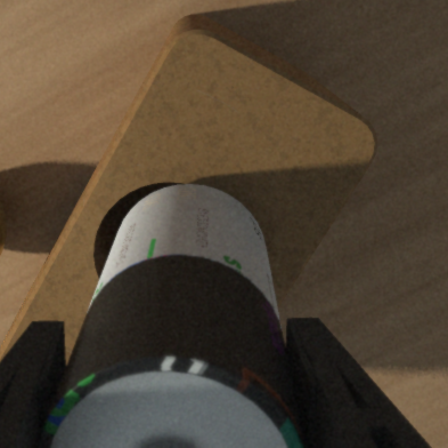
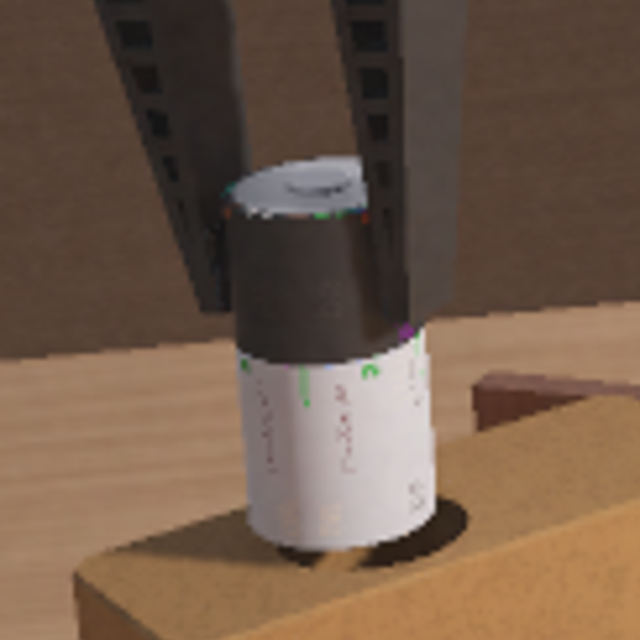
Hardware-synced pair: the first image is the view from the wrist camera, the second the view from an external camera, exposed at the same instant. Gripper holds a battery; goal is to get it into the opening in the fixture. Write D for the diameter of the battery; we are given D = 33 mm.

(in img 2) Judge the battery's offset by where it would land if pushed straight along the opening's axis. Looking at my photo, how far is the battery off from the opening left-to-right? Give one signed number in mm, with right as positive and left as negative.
-4.6 mm
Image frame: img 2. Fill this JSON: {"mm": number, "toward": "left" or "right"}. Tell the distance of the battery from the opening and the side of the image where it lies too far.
{"mm": 4.6, "toward": "left"}
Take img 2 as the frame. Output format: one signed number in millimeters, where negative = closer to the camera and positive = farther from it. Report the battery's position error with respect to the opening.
1.3
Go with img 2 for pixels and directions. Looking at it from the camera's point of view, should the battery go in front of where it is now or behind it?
front
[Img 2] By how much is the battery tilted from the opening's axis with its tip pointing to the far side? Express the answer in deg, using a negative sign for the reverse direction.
+1
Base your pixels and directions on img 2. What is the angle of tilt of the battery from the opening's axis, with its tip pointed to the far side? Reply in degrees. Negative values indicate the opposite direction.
+1
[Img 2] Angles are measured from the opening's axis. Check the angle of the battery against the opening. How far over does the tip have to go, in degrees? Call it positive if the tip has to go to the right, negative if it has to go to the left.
+2°
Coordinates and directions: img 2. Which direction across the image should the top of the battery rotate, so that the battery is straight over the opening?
Left
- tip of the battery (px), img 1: (190,256)
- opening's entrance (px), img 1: (169,255)
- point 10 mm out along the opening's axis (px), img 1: (168,276)
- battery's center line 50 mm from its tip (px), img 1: (175,418)
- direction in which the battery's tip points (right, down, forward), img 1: [0.07, -0.20, 0.98]
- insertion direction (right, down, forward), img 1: [0.03, -0.19, 0.98]
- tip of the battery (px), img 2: (343,511)
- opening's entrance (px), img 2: (372,530)
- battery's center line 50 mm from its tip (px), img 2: (323,245)
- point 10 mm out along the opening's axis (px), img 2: (366,477)
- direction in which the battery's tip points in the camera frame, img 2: [0.04, 0.98, 0.21]
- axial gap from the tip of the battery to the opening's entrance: 3.8 mm
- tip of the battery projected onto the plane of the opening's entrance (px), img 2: (345,531)
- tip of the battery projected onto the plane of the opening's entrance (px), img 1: (190,248)
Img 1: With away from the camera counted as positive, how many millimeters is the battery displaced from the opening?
-1.8 mm
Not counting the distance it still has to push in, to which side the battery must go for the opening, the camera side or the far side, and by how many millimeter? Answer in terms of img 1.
To the far side, 1.8 mm.
